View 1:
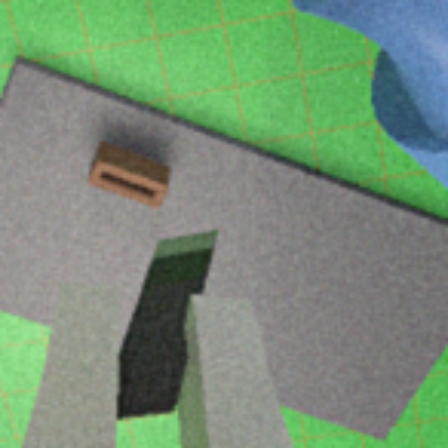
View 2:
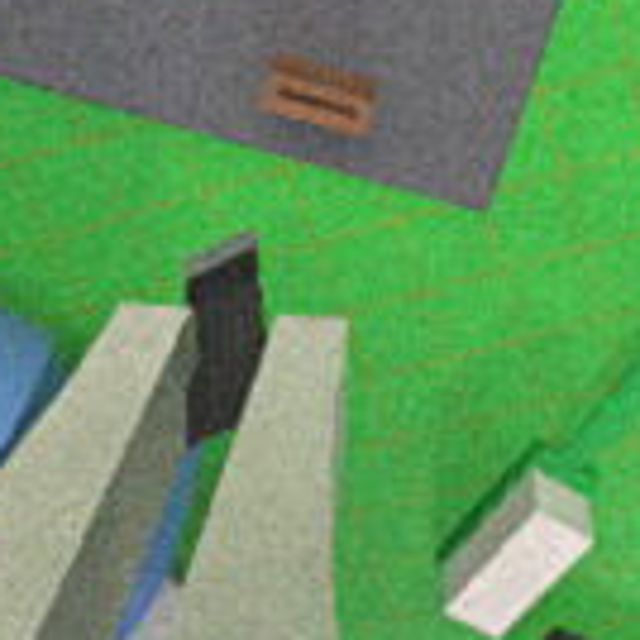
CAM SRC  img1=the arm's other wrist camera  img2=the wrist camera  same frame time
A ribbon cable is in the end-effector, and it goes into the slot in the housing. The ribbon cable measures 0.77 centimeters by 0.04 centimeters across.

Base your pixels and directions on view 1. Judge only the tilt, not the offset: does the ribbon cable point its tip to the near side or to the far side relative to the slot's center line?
Far side

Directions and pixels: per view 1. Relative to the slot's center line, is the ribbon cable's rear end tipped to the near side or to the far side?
Near side

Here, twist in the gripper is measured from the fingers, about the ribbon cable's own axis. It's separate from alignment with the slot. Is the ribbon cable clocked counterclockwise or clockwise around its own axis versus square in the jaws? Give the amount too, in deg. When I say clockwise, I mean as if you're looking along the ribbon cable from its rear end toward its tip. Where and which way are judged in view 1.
Counterclockwise, 26 degrees

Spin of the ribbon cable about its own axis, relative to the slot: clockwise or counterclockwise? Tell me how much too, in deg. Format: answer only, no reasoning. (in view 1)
Counterclockwise, 41 degrees

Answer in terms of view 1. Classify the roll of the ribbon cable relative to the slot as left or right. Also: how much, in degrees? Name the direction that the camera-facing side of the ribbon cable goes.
Left, 41 degrees

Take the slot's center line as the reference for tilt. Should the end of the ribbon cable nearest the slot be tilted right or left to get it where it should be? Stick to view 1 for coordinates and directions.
left

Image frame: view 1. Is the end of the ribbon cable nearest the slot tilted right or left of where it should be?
right

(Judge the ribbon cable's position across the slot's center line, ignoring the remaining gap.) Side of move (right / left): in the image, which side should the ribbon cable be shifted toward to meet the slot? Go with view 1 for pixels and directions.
Left

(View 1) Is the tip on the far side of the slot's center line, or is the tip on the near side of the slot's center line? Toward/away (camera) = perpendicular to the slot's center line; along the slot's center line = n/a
Near side

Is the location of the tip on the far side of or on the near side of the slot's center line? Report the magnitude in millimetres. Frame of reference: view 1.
Near side, 6 mm
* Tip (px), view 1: (187, 236)
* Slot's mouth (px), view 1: (128, 185)
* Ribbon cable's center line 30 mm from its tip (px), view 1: (134, 415)
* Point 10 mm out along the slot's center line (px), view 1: (123, 223)
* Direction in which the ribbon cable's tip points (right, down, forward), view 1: [0.18, -0.29, 0.94]
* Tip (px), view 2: (219, 244)
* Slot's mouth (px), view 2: (317, 104)
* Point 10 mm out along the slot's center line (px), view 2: (309, 141)
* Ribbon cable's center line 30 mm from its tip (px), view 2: (230, 426)
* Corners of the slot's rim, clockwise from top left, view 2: (280, 89), (356, 110), (354, 120), (278, 98)
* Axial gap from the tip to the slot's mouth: 21 mm
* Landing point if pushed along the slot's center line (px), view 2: (247, 158)
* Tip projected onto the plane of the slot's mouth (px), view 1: (186, 154)
